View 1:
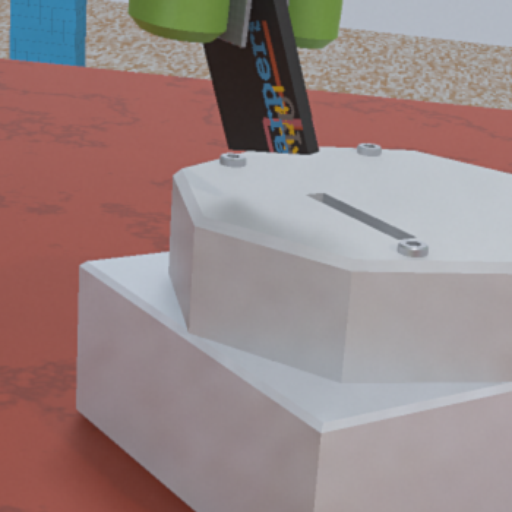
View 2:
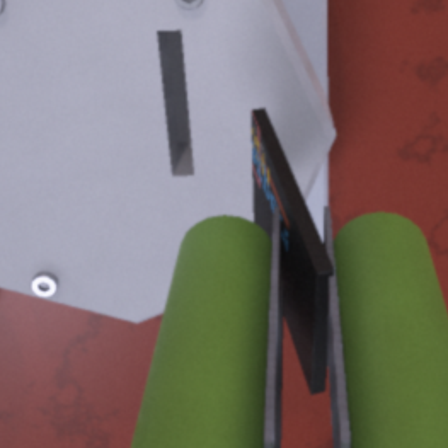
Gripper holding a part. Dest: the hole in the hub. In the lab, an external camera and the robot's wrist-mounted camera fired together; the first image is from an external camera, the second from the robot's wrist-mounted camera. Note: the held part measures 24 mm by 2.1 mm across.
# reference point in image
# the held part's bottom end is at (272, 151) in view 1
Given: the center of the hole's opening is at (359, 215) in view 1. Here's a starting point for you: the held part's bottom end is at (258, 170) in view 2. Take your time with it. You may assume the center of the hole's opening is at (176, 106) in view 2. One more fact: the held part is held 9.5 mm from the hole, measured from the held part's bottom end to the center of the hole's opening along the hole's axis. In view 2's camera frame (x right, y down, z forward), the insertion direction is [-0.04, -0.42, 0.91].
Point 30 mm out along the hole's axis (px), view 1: (377, 27)
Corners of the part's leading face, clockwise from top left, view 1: (228, 150), (239, 146), (320, 151), (308, 155)
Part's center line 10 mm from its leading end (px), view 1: (257, 88)
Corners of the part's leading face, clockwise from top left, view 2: (250, 109), (264, 106), (265, 223), (253, 226)
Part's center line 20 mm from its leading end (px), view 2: (294, 265)
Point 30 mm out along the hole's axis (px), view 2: (158, 203)
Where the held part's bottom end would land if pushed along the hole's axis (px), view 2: (257, 142)
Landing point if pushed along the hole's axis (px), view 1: (268, 209)

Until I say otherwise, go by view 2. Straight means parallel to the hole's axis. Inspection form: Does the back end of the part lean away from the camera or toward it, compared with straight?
The back end leans 11° away from the camera.

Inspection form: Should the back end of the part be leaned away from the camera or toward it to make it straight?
The back end should be leaned 11° toward the camera.

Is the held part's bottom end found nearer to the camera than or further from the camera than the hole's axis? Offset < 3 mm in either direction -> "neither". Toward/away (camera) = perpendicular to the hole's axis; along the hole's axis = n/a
Further

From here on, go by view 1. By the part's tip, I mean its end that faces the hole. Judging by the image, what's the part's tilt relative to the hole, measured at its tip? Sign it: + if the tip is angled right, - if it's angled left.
17°

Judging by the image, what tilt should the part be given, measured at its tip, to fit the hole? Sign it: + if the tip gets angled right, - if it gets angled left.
-17°
